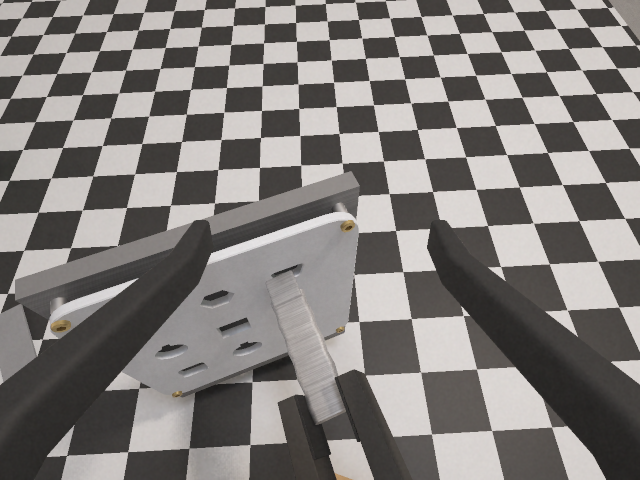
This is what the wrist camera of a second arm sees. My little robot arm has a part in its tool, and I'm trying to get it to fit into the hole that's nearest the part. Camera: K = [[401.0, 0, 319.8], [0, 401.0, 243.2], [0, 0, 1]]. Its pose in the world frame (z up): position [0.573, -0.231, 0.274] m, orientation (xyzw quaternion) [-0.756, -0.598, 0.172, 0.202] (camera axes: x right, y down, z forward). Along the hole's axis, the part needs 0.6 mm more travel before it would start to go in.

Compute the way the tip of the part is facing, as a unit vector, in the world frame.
[-0.99, -0.15, -0.06]
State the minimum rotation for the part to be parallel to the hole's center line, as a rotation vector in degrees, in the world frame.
[-1, 3, 0]
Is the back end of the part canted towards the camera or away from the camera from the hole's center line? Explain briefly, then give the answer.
If it were straight, the part would be seen about 64° from end-on
It's seen about 60° from end-on
Its back end leans 64 - 60 = 4° towards the camera, so its tip points away from the camera
Answer: towards
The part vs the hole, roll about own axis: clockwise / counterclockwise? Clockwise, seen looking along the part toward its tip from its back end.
counterclockwise
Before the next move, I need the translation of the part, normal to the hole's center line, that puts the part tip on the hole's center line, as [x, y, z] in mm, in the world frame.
[-0.5, 3.5, 1.2]
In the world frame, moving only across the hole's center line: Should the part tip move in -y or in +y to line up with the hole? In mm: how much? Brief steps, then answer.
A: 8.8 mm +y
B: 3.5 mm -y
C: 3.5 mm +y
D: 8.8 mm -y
Move right ≈ 3.6 mm, along [-0.15, 0.99, 0.07]
Move away from the camera ≈ -0.9 mm, along [-0.01, 0.07, -1.00]
y: 3.6 × 0.99 + -0.9 × 0.07 = 3.5 mm
Answer: C
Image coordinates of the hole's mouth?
(288, 274)
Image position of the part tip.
(280, 279)
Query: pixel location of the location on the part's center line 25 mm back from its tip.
(302, 335)
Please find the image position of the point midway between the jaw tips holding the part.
(322, 387)
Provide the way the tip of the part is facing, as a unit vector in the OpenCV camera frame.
[-0.37, -0.76, 0.53]
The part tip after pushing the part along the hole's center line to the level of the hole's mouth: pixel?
(279, 278)
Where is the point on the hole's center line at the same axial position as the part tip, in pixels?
(288, 275)
